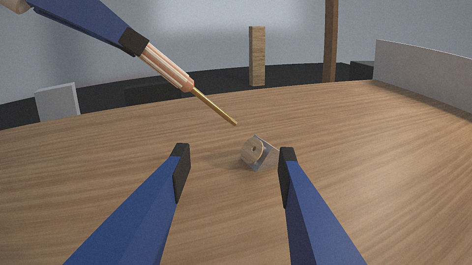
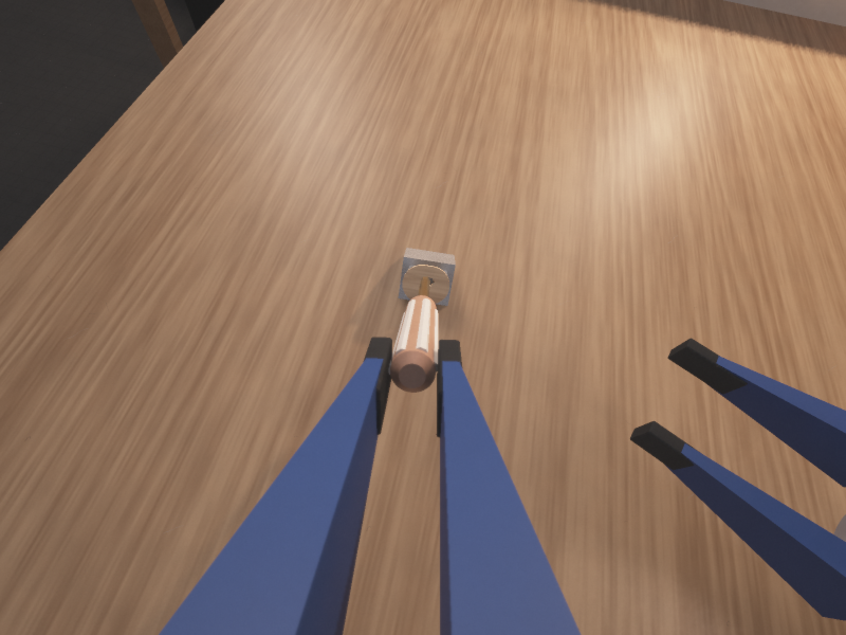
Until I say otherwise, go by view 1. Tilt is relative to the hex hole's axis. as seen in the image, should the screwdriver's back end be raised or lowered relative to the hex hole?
it should be lowered.
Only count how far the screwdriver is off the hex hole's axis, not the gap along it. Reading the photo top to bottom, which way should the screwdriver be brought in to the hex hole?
Toward the bottom
